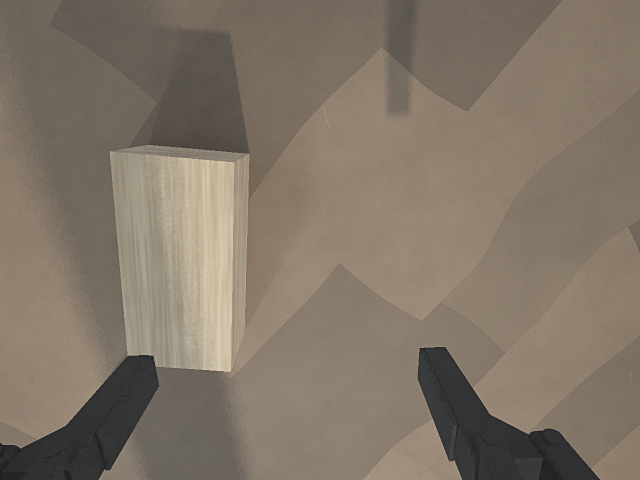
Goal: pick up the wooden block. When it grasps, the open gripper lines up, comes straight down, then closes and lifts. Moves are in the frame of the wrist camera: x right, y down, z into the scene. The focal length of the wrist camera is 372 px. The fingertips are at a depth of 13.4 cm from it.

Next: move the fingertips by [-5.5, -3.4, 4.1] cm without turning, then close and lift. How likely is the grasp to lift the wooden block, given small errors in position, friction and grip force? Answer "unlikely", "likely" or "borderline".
likely

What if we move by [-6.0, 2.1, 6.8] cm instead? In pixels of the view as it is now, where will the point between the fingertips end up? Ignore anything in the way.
[187, 363]

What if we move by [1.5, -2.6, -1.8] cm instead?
[331, 301]

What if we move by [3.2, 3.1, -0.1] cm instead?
[375, 454]
